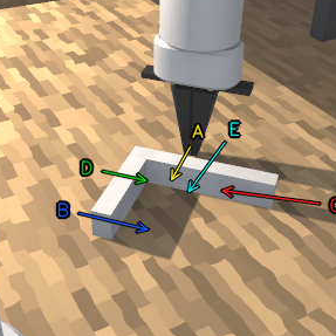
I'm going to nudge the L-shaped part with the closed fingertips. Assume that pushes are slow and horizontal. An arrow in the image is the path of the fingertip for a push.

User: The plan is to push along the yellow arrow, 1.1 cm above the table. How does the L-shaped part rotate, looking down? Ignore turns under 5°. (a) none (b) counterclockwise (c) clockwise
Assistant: a
